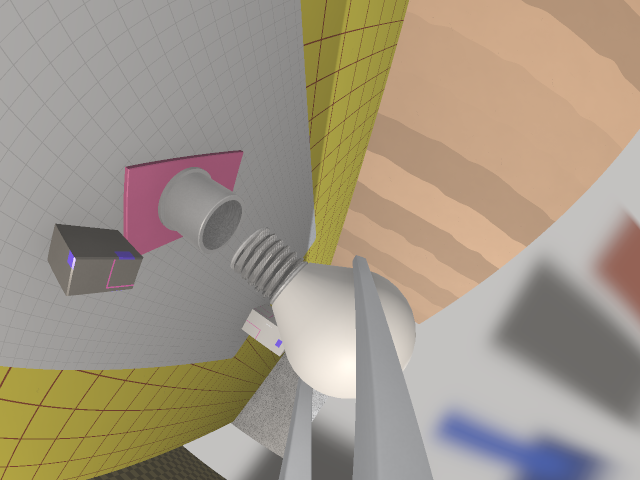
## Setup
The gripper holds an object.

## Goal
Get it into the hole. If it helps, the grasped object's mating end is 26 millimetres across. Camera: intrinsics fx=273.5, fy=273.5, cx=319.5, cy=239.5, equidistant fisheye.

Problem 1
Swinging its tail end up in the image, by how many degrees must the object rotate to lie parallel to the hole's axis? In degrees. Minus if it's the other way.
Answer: 8

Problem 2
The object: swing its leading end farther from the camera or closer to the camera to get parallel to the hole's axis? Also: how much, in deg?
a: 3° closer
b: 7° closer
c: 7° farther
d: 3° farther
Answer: c

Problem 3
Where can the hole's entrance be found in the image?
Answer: x=223, y=225

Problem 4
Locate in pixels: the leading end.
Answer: x=248, y=247

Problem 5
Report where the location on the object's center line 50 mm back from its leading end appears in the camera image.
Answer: x=332, y=319

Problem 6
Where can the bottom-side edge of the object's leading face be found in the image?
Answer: x=232, y=266

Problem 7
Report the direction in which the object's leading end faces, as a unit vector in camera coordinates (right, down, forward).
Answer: [-0.76, -0.64, 0.10]

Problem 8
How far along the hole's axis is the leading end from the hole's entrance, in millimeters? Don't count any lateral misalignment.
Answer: 17.1 mm

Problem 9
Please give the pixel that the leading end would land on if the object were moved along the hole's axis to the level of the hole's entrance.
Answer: x=222, y=228

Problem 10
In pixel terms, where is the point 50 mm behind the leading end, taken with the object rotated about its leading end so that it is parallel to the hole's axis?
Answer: x=342, y=307
